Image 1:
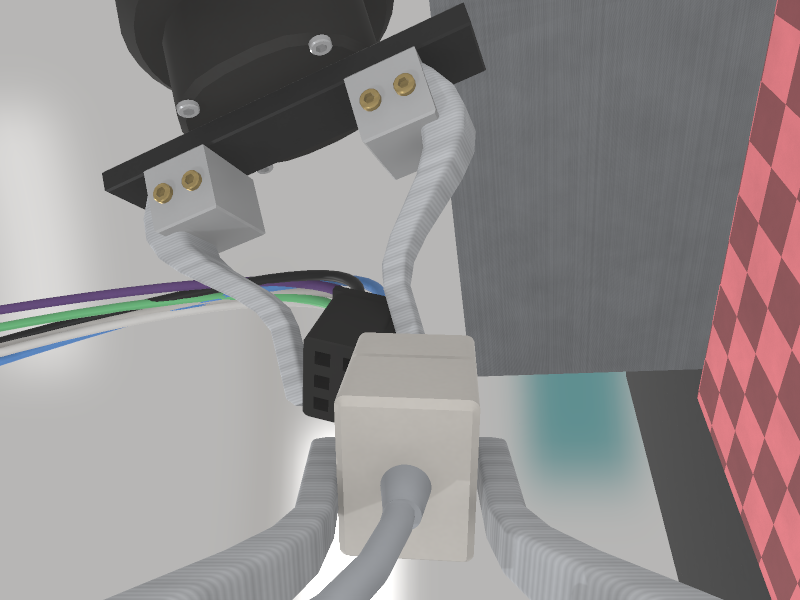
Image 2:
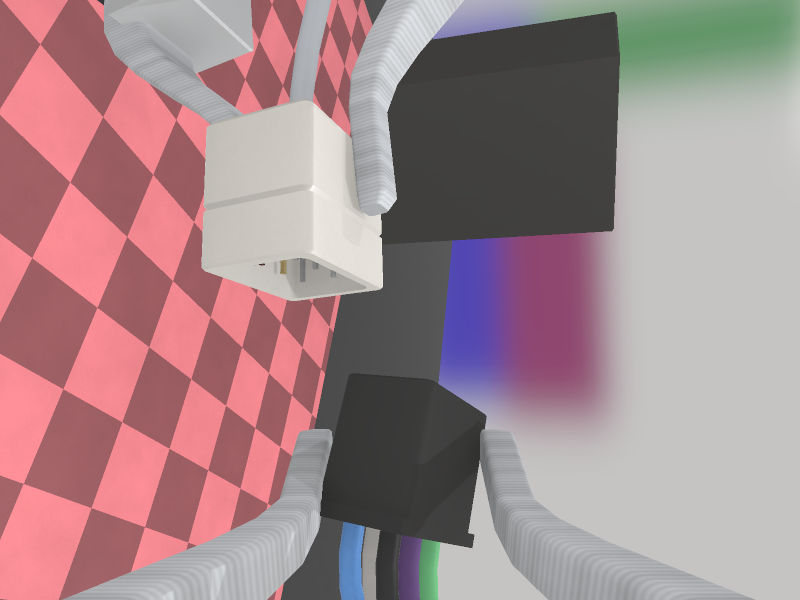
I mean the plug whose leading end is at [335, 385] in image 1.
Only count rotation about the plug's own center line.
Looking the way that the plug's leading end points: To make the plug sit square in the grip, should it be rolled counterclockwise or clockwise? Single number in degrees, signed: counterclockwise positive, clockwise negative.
-30

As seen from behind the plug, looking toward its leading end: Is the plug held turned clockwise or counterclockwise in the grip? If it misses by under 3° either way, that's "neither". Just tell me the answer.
counterclockwise
